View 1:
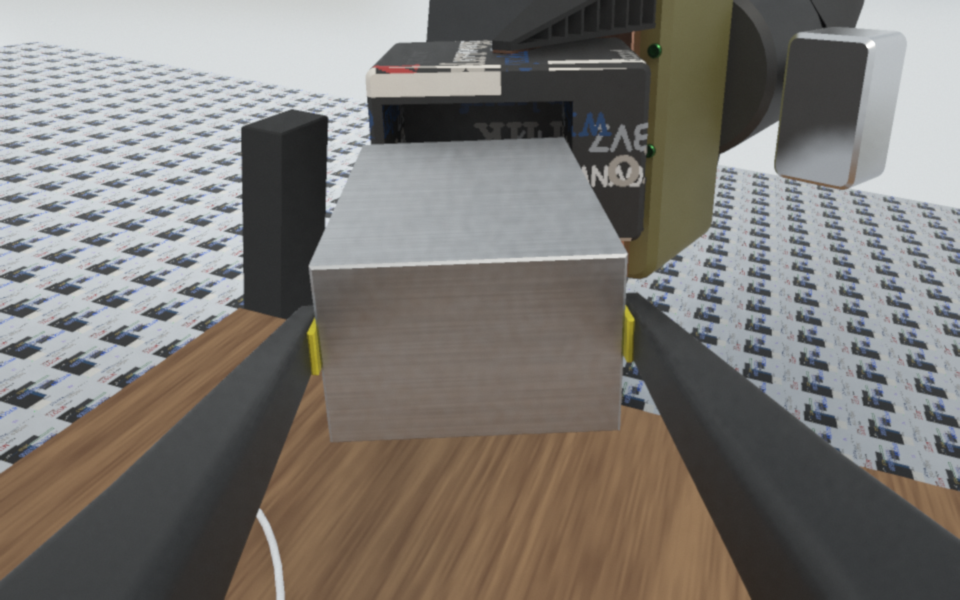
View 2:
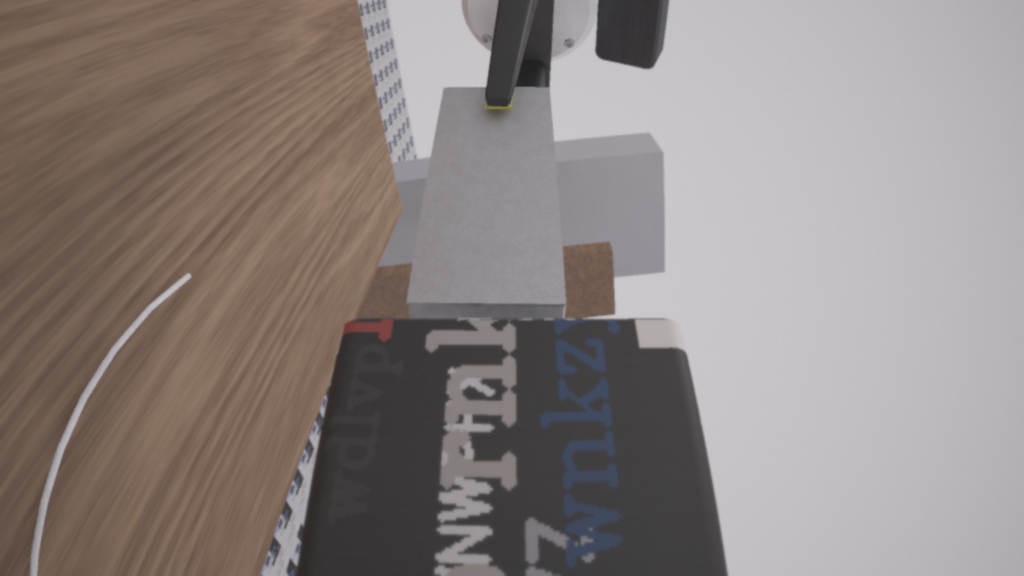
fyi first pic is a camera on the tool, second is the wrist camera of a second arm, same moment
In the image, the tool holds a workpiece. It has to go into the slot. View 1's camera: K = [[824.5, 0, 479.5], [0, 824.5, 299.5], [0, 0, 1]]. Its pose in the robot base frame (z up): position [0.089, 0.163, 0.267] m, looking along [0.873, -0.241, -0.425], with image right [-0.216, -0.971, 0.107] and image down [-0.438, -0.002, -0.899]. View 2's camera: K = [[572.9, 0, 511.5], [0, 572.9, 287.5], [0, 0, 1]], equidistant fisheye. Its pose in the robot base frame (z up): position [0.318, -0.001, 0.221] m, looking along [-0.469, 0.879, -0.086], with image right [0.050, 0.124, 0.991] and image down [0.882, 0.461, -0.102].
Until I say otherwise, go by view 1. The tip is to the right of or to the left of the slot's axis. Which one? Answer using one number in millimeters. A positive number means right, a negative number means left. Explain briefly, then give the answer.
Tip at [466, 203], slot at [478, 165]
Gap along the axis ≈ 22.3 mm
Pushed straight in, it lands at [469, 178]
Its miss has a component of 7.0 px left
Scale that way ≈ 3.76 px/mm
Offset = 7.0 / 3.76 = 1.9 mm
=> -1.9

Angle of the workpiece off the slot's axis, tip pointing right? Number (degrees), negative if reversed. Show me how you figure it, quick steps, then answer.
Tip at [466, 203]
50 mm back along its center line: [469, 282]
If it were straight, that would be at [453, 284]
The difference has a component of 15.0 px right
At about 5.36 px/mm, that's 15.0 / 5.36 = 2.8 mm
Its tail end leans asin(2.8 / 50) = 3° that way, so its tip points left
=> -3

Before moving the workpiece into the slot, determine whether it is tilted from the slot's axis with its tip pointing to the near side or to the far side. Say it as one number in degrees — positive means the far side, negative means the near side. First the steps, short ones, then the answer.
Tip at [466, 203]
50 mm back along its center line: [469, 282]
If it were straight, that would be at [453, 284]
The difference has a component of 3.9 px to the near side
At about 4.93 px/mm, that's 3.9 / 4.93 = 0.8 mm
Its tail end leans asin(0.8 / 50) = 1° that way, so its tip points to the far side
=> 1

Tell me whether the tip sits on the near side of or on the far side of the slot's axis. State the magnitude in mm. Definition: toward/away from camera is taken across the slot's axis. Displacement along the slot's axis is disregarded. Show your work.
View 1: tip at [466, 203], slot at [478, 165]
View 2: tip at [489, 368], slot at [503, 454]
Let g be the gap along the axis, d the offset away from view 1's camera, and s the offset to the right in view 1
s ≈ -1.8 mm
In view 1 it looks 9.5 mm out along the axis: 0.26 g + 0.97 d + 0.02 s = 9.5
In view 2 it looks 19.1 mm out along the axis: 0.9 g - 0.08 d + 0.42 s = 19.1
Solving: g = 22.4 mm, d = 3.8 mm
=> 3.8 mm to the far side
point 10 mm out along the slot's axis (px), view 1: [477, 175]
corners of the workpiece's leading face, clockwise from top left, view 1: [365, 146], [561, 139], [560, 257], [375, 264]
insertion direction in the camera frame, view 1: [0.03, -0.41, 0.91]
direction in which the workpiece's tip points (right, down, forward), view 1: [-0.03, -0.40, 0.92]
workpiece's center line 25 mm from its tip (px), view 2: [492, 282]
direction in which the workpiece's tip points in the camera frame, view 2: [-0.01, 0.78, -0.63]
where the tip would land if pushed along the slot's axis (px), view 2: [486, 459]

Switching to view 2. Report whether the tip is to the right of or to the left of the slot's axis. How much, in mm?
3.4 mm left
